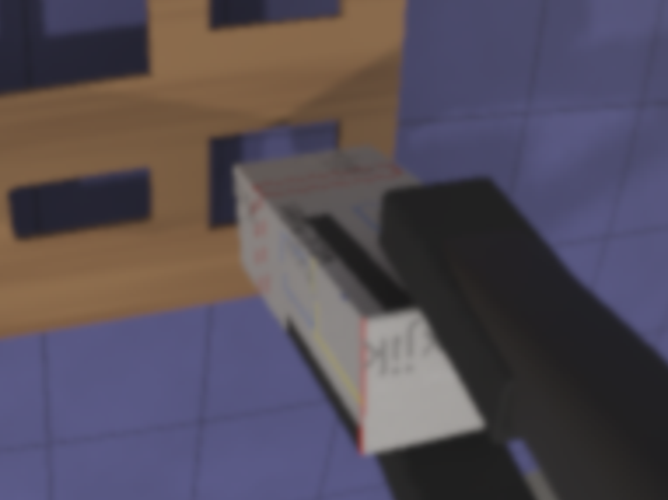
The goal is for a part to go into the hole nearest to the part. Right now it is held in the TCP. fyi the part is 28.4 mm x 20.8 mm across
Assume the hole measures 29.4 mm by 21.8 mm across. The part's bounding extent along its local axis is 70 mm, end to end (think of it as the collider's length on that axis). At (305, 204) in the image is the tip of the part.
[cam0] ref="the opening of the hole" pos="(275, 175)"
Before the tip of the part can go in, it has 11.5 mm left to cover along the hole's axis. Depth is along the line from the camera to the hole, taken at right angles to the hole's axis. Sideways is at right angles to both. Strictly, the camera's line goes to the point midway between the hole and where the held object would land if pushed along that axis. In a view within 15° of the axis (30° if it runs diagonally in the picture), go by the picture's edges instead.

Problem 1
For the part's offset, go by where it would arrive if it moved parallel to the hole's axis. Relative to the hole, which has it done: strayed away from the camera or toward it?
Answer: away

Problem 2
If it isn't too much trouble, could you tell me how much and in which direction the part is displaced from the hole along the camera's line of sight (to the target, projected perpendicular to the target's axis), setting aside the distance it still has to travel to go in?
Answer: 2.0 mm away from the camera
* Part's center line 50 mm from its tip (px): (404, 309)
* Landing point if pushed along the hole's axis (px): (284, 177)

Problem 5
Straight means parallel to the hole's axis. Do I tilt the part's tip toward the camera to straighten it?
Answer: Yes.
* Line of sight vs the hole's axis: 35°
